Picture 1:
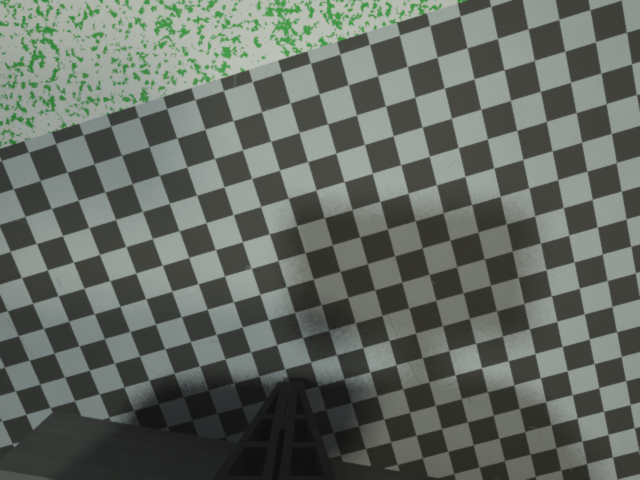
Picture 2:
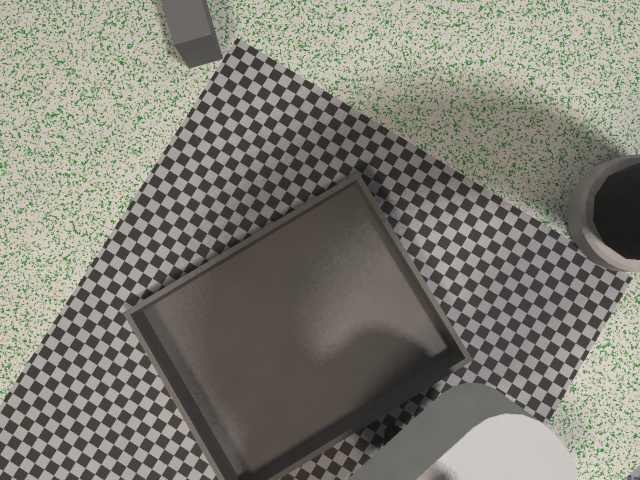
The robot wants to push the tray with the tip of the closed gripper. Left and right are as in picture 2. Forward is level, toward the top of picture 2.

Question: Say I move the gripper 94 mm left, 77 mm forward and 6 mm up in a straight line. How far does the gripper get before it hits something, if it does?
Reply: About 16 mm
